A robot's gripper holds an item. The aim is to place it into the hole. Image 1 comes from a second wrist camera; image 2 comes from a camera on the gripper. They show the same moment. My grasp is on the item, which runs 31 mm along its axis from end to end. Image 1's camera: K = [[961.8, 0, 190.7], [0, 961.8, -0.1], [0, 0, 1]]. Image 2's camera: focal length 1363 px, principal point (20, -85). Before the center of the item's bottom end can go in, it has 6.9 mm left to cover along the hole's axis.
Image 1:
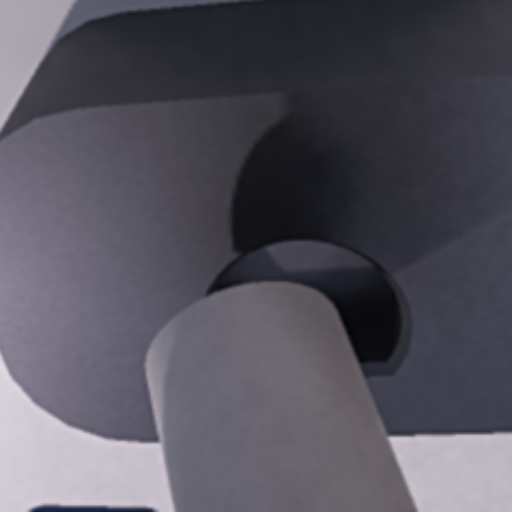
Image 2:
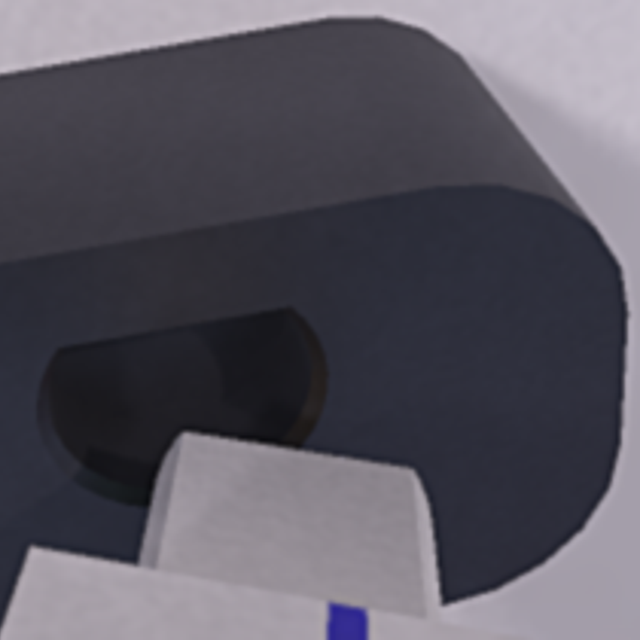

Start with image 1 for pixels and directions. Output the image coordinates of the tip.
(243, 348)
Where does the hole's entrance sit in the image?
(305, 327)
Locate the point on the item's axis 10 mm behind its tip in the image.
(279, 467)
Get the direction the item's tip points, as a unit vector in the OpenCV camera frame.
[-0.21, -0.57, 0.80]
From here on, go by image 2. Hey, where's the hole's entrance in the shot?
(183, 398)
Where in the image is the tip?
(290, 521)
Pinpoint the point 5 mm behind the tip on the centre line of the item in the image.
(287, 574)
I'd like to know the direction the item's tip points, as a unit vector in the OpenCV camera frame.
[0.22, -0.17, 0.96]
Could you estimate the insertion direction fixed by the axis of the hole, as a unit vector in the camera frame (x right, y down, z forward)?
[-0.09, -0.40, 0.91]
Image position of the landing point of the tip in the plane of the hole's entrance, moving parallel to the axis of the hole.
(260, 433)
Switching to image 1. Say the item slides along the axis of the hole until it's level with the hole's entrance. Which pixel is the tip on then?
(248, 292)
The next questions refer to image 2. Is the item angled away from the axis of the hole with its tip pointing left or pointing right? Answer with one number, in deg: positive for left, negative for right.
-13
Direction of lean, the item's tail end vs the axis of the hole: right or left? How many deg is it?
13 deg left
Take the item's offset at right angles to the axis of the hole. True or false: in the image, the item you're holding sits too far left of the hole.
False
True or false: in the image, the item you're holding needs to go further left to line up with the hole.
True
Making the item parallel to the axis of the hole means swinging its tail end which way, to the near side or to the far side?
Far side
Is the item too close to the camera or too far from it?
Too far
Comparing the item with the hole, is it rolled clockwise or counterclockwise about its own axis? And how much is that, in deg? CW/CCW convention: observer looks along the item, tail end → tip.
10 deg clockwise
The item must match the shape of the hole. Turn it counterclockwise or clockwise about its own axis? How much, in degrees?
10 deg counterclockwise
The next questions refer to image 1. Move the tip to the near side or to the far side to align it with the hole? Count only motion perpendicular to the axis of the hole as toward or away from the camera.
Far side
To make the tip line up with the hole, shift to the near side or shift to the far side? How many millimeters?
3.3 mm to the far side
